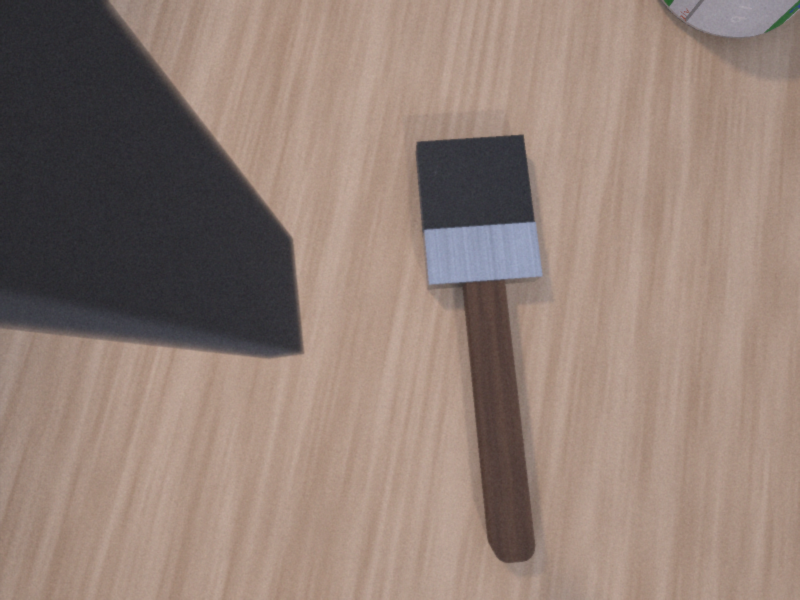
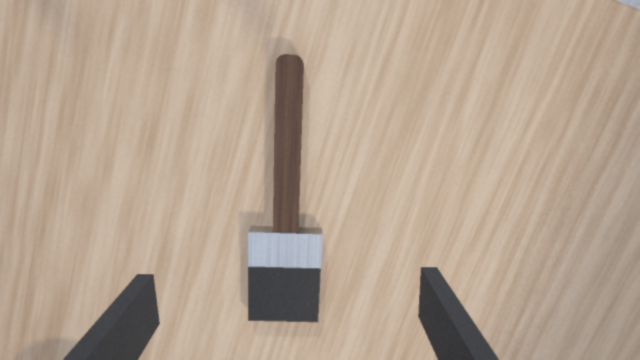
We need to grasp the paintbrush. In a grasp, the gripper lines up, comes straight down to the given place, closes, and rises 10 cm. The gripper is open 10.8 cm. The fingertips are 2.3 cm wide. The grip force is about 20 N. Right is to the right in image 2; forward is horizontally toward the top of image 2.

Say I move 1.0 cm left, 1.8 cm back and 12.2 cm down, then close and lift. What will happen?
It's held firmly, and lifts cleanly.

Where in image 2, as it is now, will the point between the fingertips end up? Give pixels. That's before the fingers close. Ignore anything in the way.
(284, 228)

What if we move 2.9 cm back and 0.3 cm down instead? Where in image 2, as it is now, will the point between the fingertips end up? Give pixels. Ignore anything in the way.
(290, 351)

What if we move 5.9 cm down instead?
(294, 239)

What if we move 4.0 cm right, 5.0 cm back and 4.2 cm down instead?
(367, 336)

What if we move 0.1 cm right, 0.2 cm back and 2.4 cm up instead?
(288, 334)
